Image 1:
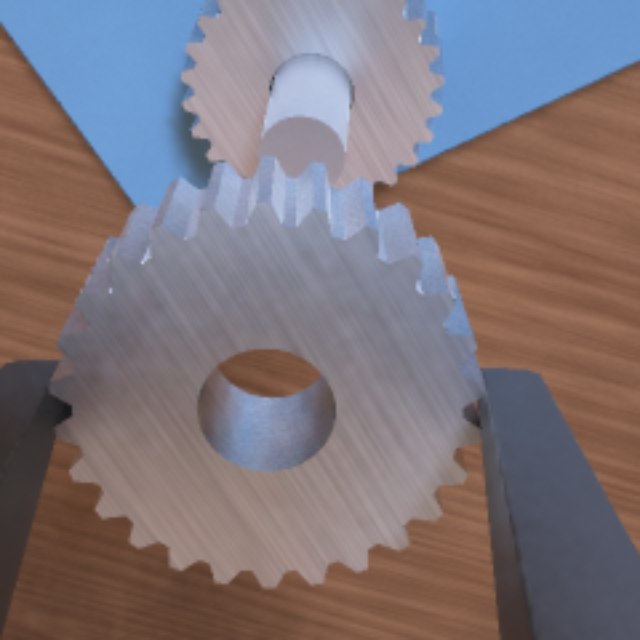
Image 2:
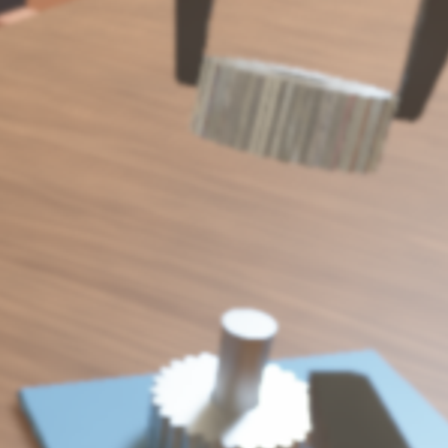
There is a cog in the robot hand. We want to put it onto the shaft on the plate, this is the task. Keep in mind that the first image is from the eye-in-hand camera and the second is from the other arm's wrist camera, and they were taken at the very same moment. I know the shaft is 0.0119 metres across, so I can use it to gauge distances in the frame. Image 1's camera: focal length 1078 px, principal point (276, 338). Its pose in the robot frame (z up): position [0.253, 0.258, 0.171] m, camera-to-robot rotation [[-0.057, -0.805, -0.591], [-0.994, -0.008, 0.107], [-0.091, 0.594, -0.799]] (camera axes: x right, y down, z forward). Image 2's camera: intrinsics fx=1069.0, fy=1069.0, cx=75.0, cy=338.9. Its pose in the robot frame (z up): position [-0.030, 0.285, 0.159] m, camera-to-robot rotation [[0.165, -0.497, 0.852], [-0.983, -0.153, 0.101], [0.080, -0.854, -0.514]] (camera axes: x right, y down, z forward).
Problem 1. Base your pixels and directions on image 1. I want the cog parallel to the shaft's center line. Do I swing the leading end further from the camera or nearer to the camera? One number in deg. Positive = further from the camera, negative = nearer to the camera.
-12
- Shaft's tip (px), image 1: (301, 156)
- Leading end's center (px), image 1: (271, 343)
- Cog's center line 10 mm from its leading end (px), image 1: (268, 387)
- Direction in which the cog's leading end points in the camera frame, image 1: [0.03, -0.41, 0.91]
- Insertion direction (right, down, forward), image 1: [0.09, -0.59, 0.80]
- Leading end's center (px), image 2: (282, 148)
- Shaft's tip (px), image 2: (249, 323)
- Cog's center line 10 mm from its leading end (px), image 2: (294, 100)
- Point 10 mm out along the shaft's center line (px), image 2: (256, 284)
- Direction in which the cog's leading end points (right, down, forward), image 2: [-0.18, 0.92, 0.33]
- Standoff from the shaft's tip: 42 mm
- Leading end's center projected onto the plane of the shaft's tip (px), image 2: (249, 323)
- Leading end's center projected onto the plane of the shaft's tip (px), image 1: (301, 157)
